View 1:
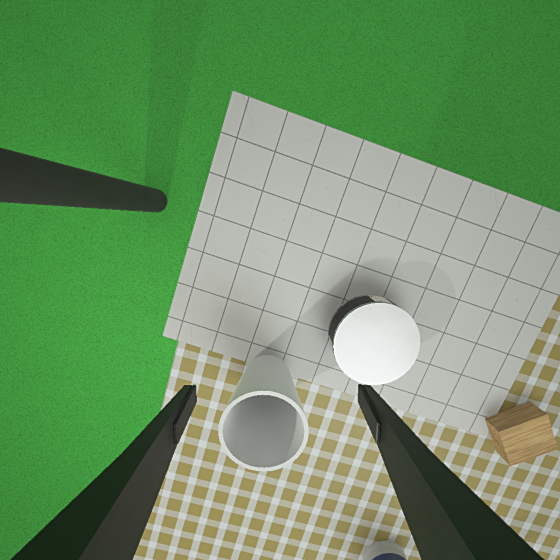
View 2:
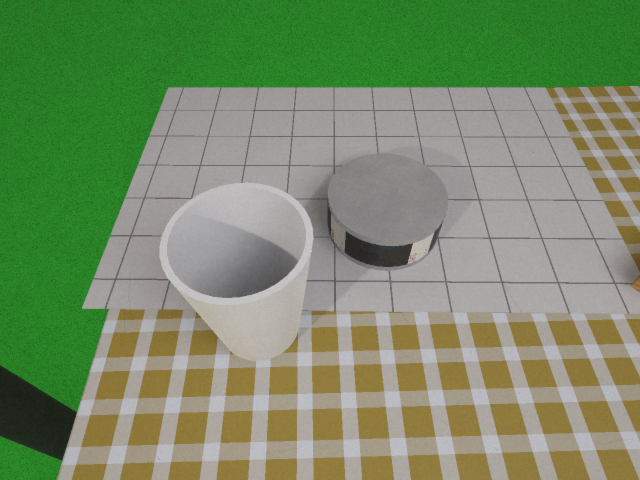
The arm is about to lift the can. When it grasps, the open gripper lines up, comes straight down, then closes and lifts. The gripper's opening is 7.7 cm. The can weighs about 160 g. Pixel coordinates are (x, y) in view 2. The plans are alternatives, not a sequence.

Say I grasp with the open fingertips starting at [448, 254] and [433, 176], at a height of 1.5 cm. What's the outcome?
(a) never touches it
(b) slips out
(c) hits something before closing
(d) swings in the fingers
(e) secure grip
b

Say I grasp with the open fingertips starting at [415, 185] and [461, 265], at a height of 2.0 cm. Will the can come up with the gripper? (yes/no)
no
